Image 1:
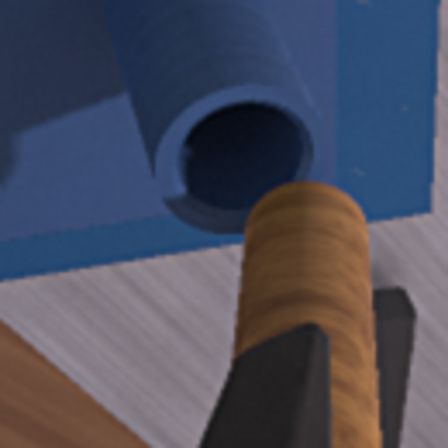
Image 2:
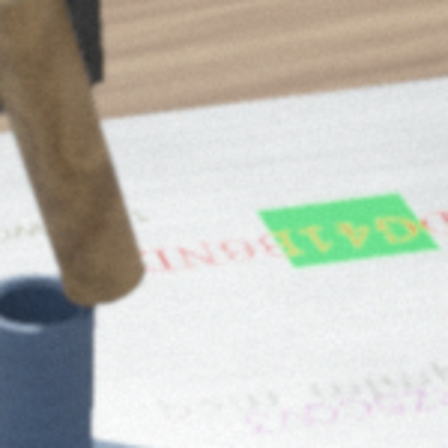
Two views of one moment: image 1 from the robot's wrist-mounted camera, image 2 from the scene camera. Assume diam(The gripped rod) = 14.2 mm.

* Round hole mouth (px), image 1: (242, 161)
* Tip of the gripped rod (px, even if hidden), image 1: (306, 234)
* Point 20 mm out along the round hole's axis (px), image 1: (284, 268)
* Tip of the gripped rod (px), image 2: (106, 281)
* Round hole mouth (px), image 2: (36, 301)
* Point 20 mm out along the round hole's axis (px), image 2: (37, 195)
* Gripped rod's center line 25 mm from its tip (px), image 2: (69, 166)
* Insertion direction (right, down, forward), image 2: [0.05, 0.83, 0.56]
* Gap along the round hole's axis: 2.1 mm
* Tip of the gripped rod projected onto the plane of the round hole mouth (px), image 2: (105, 292)
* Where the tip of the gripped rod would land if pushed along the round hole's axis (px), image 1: (302, 224)

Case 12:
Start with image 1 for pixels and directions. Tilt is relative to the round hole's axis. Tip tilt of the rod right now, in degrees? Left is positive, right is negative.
-11°

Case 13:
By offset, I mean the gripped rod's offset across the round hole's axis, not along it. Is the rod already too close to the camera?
No

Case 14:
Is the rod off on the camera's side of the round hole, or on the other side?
the other side

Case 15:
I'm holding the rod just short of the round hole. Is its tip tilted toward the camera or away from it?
Away from the camera.

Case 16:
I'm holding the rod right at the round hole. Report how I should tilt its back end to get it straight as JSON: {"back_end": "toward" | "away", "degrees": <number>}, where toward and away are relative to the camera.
{"back_end": "away", "degrees": 15}
